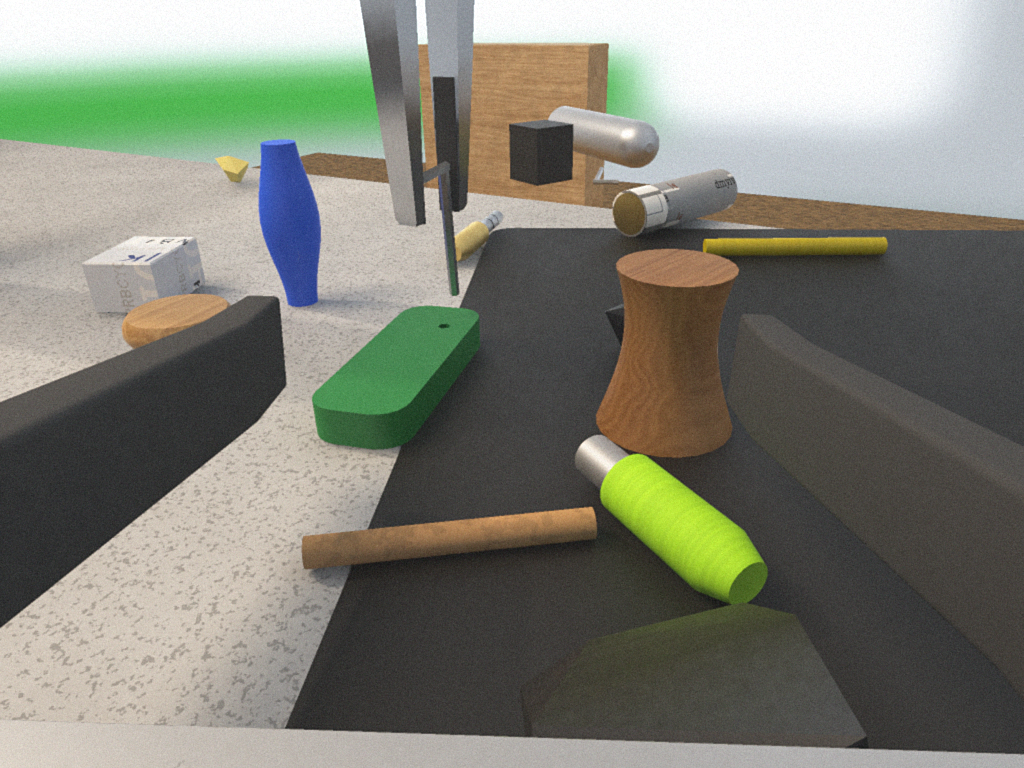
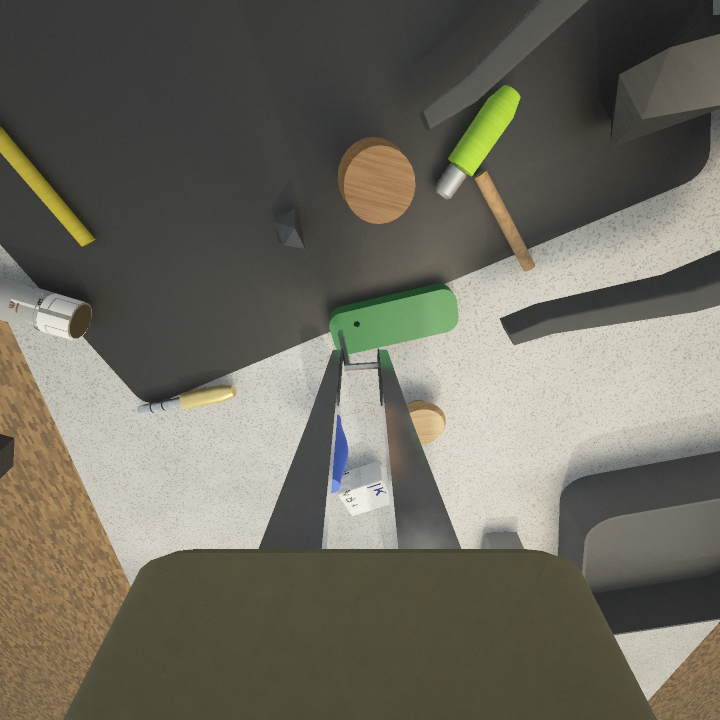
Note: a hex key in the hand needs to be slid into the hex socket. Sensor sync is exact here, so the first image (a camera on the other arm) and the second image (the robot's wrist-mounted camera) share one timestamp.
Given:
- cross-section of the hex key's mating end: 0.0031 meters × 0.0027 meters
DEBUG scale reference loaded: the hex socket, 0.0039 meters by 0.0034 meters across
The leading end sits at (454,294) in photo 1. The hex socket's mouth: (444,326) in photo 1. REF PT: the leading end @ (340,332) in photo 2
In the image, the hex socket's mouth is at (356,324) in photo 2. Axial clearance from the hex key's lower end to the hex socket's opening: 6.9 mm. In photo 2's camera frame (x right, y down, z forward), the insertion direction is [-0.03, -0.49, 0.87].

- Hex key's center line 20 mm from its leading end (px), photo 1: (448,232)
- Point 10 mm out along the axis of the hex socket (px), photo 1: (442,294)
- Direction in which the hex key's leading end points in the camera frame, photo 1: [0.04, 0.84, 0.54]
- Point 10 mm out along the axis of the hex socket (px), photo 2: (357,332)
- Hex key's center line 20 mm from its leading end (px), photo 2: (344,348)
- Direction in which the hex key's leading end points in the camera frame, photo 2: [-0.13, -0.46, 0.88]
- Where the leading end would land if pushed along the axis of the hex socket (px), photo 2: (340,326)
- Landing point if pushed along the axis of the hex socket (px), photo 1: (455,315)

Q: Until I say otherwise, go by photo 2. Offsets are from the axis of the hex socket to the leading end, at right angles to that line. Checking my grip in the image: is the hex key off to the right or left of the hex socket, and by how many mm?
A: Left, 9 mm

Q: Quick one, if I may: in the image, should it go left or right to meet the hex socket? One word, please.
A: right

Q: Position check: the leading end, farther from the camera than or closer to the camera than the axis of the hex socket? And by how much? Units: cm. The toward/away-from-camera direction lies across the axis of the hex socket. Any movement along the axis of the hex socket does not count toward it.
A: 0.2 cm farther

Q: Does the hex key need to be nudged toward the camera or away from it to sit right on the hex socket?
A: Toward it

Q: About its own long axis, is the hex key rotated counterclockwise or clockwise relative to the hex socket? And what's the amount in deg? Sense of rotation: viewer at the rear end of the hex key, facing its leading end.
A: Unclear from this view: somewhere between 33° clockwise and 2° counterclockwise. A closer look or another angle would help.

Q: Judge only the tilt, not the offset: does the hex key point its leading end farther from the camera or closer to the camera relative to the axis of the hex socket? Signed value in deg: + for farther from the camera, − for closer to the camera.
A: 2

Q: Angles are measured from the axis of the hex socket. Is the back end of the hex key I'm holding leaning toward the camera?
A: Yes.

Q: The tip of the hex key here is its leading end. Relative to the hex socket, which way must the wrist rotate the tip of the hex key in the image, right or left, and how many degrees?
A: Right, 6 degrees

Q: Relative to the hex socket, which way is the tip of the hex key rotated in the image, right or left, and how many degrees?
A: Left, 6 degrees

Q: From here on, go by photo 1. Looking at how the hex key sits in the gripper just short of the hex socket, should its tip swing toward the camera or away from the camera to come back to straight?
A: Its tip should swing 6° toward the camera.

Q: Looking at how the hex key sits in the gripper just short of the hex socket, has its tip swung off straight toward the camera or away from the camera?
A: Its tip has swung 6° away from the camera.
